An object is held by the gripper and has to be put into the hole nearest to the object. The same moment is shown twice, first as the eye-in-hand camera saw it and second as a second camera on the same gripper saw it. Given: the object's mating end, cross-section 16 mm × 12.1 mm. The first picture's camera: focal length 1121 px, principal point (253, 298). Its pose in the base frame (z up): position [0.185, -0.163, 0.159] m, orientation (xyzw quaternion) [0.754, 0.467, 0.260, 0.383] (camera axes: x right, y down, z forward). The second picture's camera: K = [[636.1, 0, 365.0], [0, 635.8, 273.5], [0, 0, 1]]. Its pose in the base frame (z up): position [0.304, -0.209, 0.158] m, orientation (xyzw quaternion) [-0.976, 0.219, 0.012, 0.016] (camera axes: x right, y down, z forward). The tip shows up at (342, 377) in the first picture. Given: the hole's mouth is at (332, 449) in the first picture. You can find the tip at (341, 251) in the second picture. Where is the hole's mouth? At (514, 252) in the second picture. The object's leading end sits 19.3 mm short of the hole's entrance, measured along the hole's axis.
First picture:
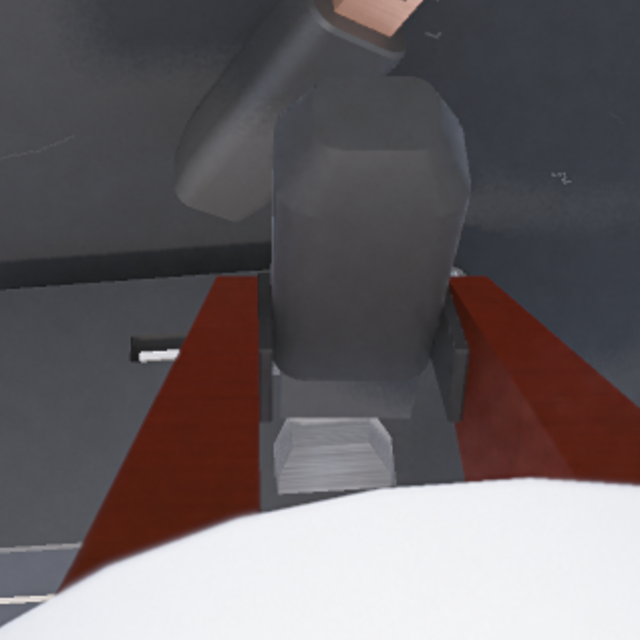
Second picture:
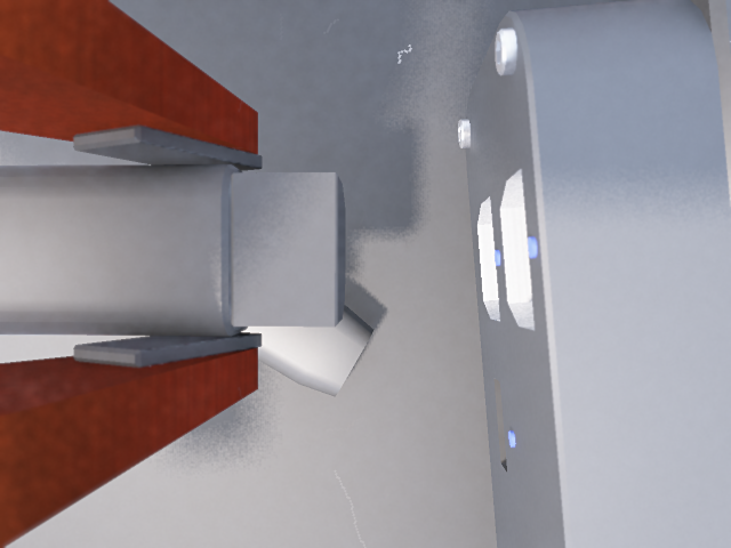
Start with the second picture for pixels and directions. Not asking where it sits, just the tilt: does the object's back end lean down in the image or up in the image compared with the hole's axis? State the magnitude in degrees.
4° up
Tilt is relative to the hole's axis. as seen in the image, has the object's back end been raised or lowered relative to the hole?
it's been raised.
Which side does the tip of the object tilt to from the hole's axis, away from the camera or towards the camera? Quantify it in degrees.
1° towards
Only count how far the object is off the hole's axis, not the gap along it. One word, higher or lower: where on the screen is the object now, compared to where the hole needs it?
higher
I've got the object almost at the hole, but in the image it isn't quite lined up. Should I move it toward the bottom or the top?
bottom
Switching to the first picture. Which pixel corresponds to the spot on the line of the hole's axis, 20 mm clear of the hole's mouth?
(329, 376)
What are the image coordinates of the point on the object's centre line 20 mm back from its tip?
(354, 284)
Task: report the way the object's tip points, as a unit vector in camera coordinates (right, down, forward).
[0.00, 0.58, 0.82]
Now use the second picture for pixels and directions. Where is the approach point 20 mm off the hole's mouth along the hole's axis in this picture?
(336, 266)
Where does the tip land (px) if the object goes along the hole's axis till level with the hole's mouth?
(513, 238)
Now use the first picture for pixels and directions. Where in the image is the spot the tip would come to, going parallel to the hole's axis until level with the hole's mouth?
(344, 447)
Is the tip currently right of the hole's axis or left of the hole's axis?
right
